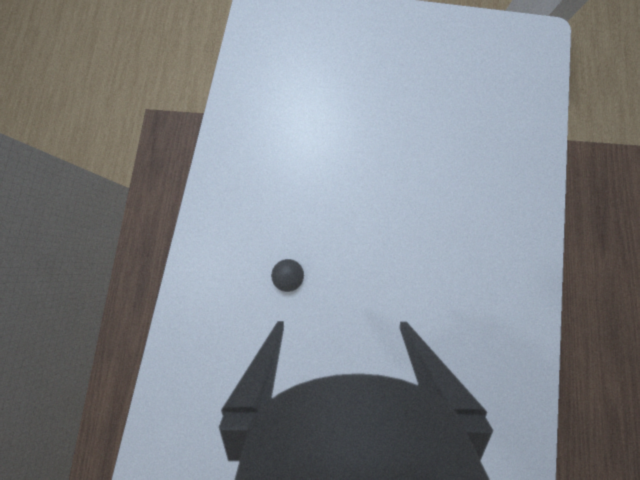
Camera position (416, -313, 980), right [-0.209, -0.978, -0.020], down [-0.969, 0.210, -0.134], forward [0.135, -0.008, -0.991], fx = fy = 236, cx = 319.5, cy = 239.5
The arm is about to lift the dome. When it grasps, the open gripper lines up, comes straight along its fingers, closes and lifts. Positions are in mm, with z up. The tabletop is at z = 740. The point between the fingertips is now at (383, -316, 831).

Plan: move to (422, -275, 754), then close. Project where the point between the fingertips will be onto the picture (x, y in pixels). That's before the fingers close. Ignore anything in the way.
(284, 274)

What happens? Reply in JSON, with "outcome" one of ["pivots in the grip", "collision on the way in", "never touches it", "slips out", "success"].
{"outcome": "slips out"}
